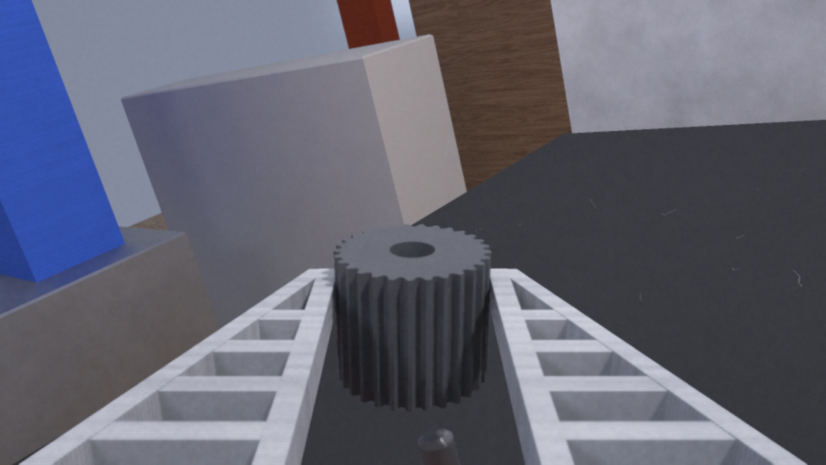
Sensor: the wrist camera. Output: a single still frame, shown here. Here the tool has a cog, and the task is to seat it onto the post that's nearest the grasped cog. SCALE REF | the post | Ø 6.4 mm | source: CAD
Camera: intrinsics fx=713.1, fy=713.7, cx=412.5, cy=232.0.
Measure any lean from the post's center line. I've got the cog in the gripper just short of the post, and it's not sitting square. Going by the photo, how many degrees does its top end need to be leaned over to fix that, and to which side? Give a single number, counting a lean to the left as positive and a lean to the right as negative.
13°
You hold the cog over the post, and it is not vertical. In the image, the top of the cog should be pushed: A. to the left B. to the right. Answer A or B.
A
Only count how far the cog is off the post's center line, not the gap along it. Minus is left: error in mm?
-0.8 mm
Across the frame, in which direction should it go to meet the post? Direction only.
right
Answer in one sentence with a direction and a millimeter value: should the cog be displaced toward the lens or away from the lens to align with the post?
It should be displaced 4.9 mm toward the lens.
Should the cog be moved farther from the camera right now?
No
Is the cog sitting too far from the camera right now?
Yes
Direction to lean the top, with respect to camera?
Away from the camera.
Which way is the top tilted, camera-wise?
Toward the camera.
